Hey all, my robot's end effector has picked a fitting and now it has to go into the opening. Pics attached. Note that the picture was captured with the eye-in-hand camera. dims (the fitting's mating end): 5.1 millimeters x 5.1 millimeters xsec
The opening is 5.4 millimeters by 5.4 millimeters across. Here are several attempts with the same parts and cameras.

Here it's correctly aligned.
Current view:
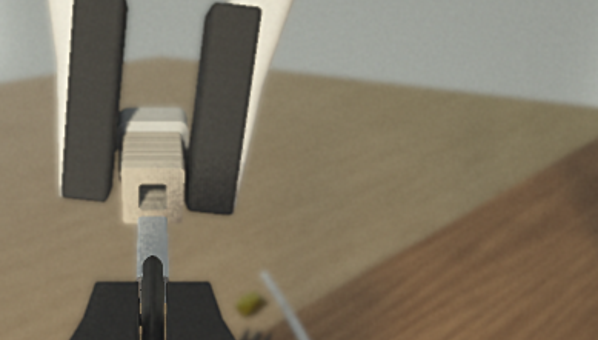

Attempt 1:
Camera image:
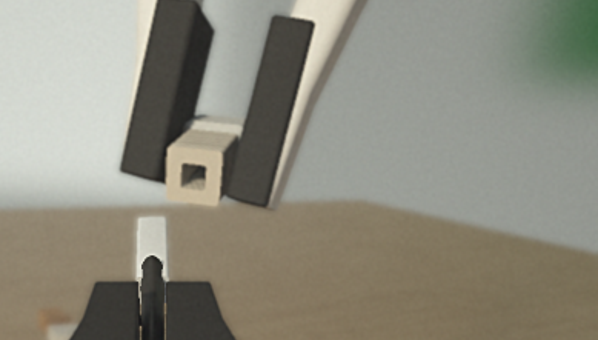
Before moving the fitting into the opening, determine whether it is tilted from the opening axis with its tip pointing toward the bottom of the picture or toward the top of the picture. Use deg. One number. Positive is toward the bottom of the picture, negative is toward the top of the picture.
-10.3
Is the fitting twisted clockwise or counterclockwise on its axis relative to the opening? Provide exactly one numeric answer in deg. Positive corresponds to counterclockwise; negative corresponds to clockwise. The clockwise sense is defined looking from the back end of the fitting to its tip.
1.5
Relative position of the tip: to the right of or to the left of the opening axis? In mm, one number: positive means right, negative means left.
0

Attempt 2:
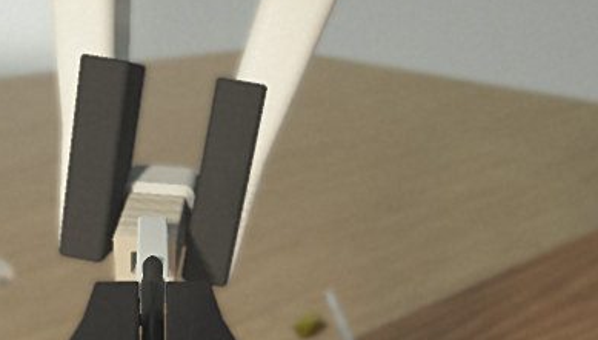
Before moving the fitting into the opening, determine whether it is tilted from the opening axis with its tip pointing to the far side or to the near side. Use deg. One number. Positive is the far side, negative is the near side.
3.1
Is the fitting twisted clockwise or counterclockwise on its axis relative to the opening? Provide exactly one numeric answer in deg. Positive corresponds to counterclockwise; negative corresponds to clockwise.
0.0
